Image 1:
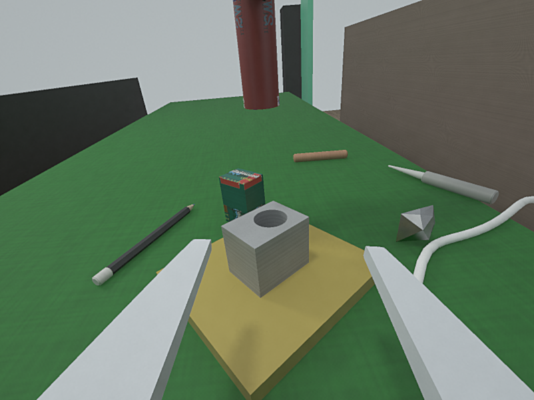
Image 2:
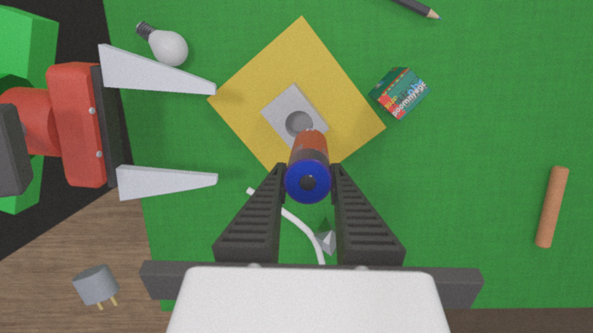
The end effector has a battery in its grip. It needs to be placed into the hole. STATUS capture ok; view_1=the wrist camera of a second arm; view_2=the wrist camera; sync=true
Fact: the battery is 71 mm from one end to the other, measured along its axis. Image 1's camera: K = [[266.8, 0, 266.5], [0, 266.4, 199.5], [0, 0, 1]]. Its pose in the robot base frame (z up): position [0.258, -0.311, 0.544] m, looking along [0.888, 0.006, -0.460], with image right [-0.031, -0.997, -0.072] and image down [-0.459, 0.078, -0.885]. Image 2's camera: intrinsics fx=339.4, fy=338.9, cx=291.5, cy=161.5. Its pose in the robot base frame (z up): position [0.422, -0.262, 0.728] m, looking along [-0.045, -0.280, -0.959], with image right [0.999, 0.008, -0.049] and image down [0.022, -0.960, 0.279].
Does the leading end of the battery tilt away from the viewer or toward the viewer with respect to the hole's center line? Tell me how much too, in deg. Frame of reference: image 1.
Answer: 1° away
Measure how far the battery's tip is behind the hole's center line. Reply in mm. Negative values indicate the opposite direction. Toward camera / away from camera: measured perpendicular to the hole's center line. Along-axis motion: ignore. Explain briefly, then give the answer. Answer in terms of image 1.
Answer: Leading end at x=261, y=106, hole at x=270, y=218
Gap along the axis ≈ 71.7 mm
Pushed straight in, it lands at x=270, y=211
Its miss has a component of 6.7 px away from the viewer
Scale that way ≈ 0.73 px/mm
Offset = 6.7 / 0.73 = 9.2 mm
Answer: 9.2
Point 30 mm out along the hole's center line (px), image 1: x=267, y=177
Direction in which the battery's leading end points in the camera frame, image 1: [0.07, 0.88, 0.48]
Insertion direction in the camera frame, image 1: [0.07, 0.89, 0.46]
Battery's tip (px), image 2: x=310, y=144
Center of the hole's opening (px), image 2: x=299, y=124
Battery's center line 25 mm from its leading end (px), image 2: x=309, y=155
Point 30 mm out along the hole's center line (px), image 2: x=297, y=131
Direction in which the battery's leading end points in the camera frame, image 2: [0.07, -0.28, 0.96]
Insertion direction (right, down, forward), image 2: [0.05, -0.28, 0.96]
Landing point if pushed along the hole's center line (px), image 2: x=310, y=125
